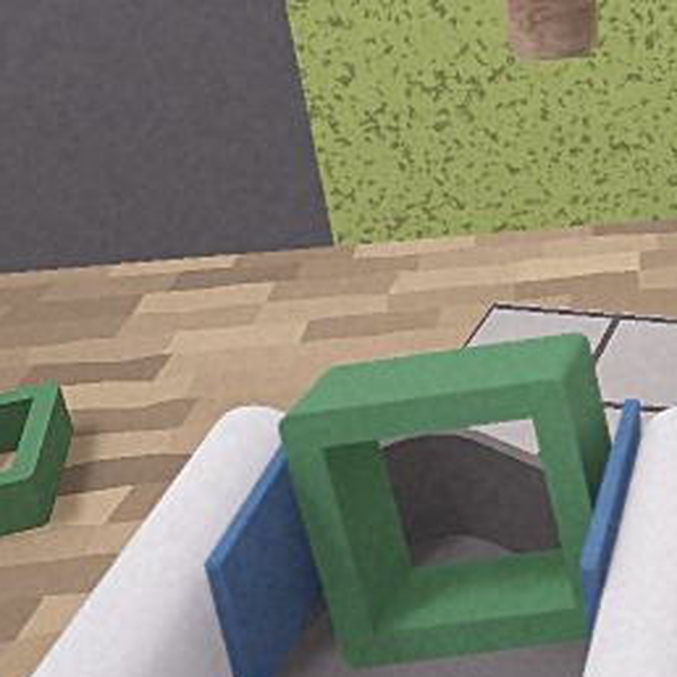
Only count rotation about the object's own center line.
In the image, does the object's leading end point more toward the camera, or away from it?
away
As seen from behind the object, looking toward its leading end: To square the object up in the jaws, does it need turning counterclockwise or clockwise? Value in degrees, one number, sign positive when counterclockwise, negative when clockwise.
-9
